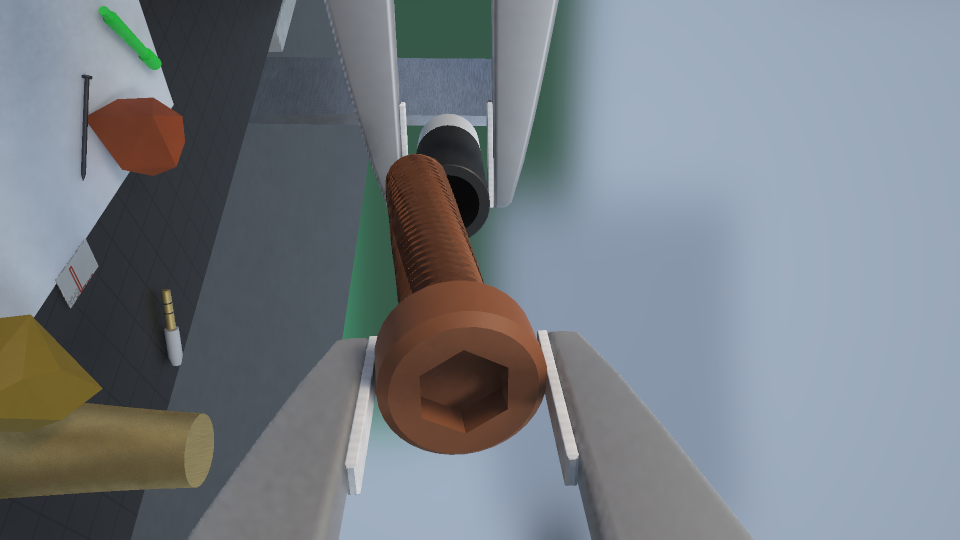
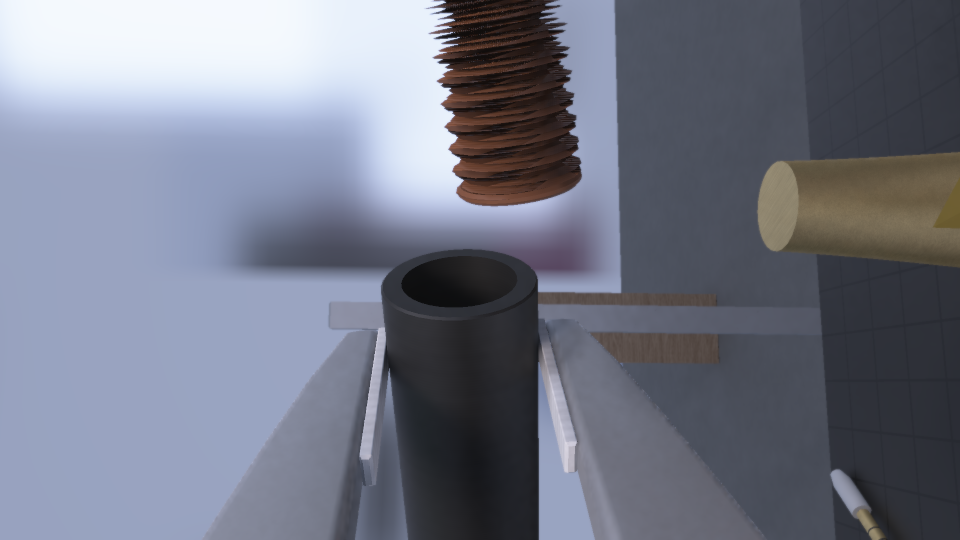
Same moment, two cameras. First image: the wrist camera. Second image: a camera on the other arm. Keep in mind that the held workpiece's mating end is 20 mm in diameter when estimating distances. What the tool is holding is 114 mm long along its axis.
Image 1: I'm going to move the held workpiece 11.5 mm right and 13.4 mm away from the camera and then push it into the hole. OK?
No. Swing the held workpiece's tail end 7 deg left and 3 deg toward the camera, pivoting on its tip. Then make that move, and guide it straight in.
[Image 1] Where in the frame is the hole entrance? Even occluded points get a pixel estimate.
[449, 204]
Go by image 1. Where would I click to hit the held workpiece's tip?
[415, 182]
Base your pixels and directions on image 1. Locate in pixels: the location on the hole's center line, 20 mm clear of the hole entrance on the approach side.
[449, 222]
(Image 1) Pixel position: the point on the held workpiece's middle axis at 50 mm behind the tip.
[430, 246]
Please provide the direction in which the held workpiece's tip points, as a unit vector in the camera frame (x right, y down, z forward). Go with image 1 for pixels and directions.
[-0.16, -0.44, 0.89]
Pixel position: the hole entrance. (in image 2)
[459, 279]
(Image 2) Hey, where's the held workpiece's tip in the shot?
[519, 187]
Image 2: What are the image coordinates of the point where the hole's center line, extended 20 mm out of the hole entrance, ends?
[453, 176]
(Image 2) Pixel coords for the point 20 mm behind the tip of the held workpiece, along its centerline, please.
[501, 53]
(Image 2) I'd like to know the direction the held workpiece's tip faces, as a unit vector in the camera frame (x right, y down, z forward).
[0.15, 0.92, 0.36]
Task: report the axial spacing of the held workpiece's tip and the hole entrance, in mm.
22.3 mm
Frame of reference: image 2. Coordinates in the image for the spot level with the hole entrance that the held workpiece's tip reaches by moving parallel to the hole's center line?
[521, 314]
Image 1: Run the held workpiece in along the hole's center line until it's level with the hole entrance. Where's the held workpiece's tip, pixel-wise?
[418, 165]
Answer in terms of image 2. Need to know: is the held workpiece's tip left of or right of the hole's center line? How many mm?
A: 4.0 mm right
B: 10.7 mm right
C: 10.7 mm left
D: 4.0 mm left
B
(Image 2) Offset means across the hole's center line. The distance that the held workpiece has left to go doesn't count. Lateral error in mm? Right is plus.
10.7 mm
